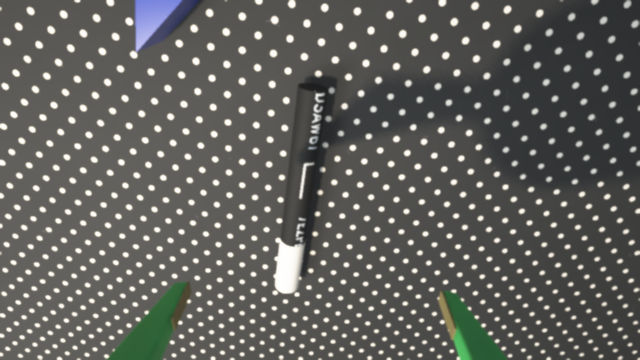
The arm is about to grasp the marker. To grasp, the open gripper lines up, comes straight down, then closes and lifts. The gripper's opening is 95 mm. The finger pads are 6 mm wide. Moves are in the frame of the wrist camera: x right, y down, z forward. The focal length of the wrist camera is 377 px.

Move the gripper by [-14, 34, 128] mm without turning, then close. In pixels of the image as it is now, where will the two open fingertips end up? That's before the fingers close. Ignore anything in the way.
[232, 283] and [364, 288]

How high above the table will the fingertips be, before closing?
2 mm

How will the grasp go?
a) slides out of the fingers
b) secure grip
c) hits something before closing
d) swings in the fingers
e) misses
e
